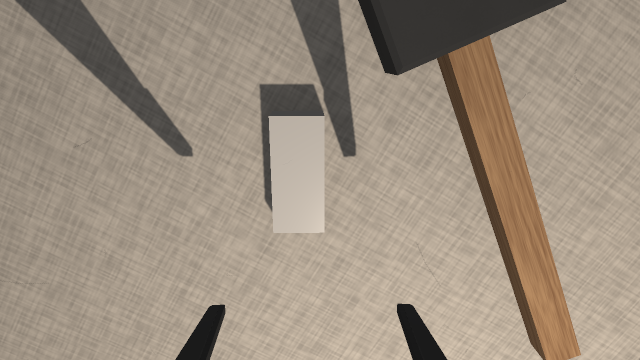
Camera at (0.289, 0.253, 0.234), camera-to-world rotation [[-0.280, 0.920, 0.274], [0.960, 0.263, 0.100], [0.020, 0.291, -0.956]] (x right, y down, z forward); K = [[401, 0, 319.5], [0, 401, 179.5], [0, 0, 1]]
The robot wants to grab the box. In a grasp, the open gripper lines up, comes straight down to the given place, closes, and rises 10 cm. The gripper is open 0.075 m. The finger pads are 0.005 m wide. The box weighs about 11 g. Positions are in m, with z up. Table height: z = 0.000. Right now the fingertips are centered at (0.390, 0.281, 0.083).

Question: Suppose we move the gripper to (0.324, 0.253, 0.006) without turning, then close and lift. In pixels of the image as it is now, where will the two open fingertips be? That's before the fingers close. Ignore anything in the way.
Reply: (230, 119) and (361, 120)

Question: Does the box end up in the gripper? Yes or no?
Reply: Yes
